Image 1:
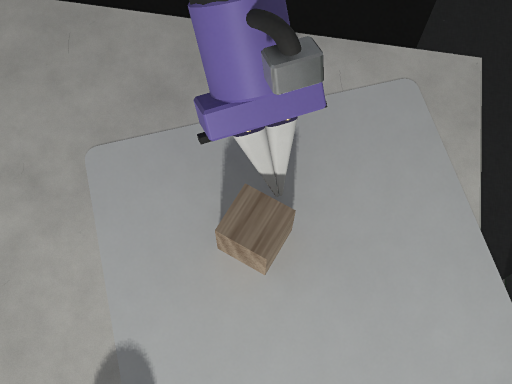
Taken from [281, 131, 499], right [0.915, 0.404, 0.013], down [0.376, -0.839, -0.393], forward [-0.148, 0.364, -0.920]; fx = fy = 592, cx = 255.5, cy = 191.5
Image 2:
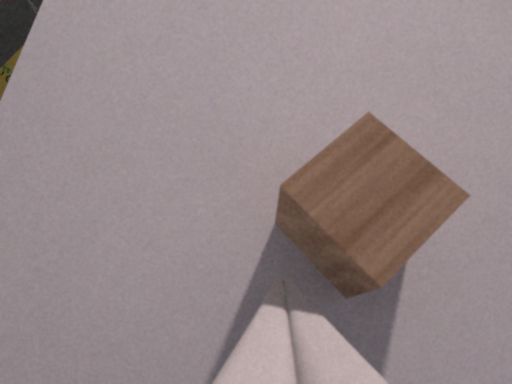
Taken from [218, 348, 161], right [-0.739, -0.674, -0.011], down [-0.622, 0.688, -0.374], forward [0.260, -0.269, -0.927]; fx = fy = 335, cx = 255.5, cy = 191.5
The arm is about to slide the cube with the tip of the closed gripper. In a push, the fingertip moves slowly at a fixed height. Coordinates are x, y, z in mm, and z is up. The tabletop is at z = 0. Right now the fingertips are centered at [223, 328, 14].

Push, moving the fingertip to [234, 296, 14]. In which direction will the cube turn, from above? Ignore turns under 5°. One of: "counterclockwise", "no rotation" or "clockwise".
clockwise
